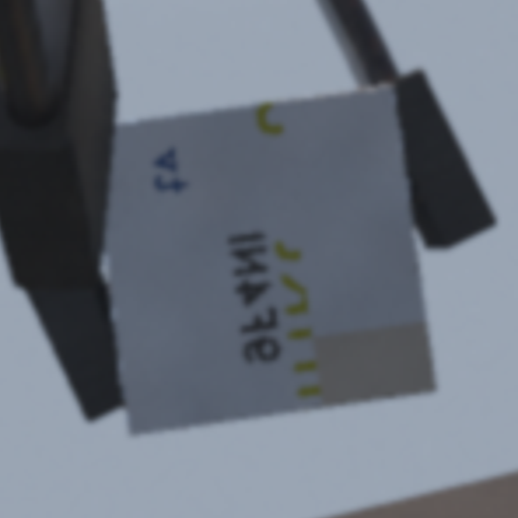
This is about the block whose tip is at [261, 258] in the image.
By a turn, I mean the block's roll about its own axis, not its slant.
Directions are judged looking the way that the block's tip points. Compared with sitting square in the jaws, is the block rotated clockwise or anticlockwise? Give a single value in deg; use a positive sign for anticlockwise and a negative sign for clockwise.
18
